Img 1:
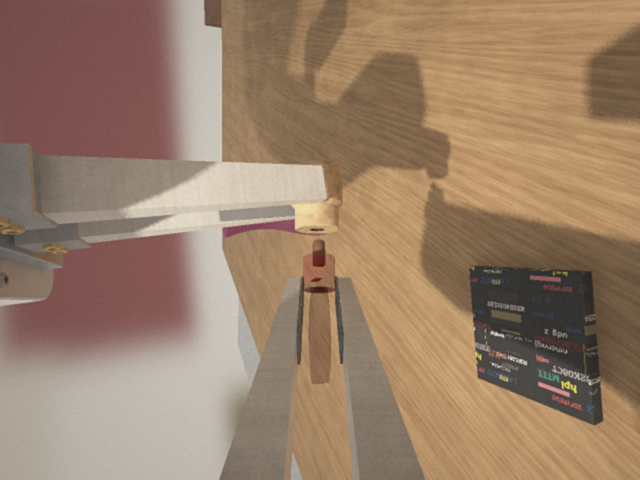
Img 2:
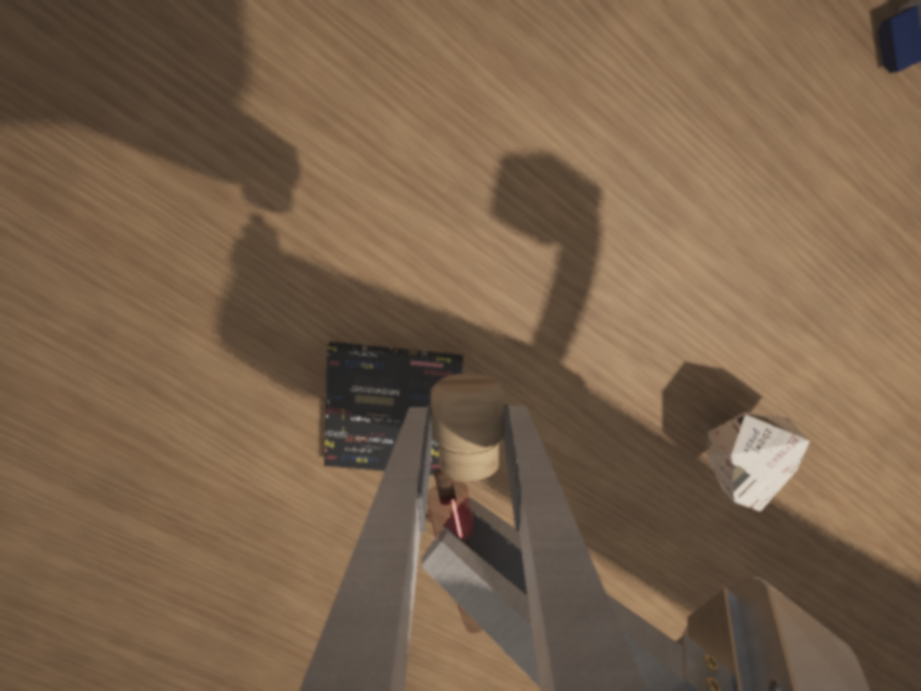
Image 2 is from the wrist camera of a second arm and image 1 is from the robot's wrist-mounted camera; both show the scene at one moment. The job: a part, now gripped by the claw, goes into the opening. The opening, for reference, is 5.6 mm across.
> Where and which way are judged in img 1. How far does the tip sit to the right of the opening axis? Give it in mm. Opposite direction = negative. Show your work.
Tip at (318, 241), opening at (317, 229)
Gap along the axis ≈ 2.9 mm
Pushed straight in, it lands at (318, 234)
Its miss has a component of 1.6 px to the right
Scale that way ≈ 2.63 px/mm
Offset = 1.6 / 2.63 = 0.6 mm
=> 0.6
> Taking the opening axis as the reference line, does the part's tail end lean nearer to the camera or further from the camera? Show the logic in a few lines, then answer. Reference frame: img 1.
If it were straight, the part would be seen about 80° from end-on
It's seen about 70° from end-on
Its tail end leans 80 - 70 = 10° nearer to the camera, so its tip points further from the camera
=> nearer
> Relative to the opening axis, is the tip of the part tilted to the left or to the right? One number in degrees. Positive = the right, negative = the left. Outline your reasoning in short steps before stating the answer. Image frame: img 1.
Tip at (318, 241)
50 mm back along its center line: (320, 378)
If it were straight, that would be at (320, 375)
The difference has a component of 0.4 px to the left
At about 2.83 px/mm, that's 0.4 / 2.83 = 0.1 mm
Its tail end leans asin(0.1 / 50) = 0° that way
=> 0
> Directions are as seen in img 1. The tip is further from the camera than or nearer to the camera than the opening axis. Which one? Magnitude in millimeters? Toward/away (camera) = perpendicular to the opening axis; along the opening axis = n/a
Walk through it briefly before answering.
Img 1: tip at (318, 241), opening at (317, 229)
Img 2: tip at (441, 469), opening at (468, 466)
Let g be the gap along the axis, d the offset away from img 1's camera, and s the offset to the right in img 1
s ≈ 0.6 mm
In img 1 it looks 4.5 mm out along the axis: 0.98 g + 0.2 d = 4.5
In img 2 it looks -7.6 mm across the axis (right is positive): -0.94 d + 0.35 s = -7.6
Solving: g = 2.9 mm, d = 8.3 mm
=> further, 8.3 mm
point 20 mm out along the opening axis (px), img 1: (317, 284)
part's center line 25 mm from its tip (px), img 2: (458, 548)
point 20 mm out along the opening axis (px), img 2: (469, 529)
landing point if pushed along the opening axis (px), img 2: (441, 460)
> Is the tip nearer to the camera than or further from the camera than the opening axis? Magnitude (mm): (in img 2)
further, 3.7 mm
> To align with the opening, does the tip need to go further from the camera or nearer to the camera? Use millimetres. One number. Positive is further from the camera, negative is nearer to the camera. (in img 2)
-3.7
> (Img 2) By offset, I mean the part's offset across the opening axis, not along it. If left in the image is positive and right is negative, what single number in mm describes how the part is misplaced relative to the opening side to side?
+7.5 mm
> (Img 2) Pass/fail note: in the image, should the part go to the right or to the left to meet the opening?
To the right
